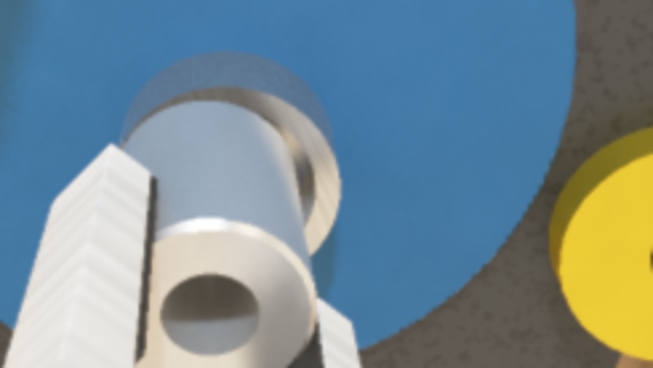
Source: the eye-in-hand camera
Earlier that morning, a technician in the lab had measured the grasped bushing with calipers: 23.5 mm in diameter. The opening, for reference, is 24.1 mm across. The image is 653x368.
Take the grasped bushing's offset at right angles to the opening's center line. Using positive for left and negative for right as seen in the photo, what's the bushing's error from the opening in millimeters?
+2.7 mm
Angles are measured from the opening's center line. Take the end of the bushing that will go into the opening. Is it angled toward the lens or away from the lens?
Toward the lens
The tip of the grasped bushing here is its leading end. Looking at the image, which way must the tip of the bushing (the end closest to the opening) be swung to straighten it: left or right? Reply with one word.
right
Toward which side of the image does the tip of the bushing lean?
Left
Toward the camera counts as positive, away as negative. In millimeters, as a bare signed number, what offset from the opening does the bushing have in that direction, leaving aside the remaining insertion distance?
3.1
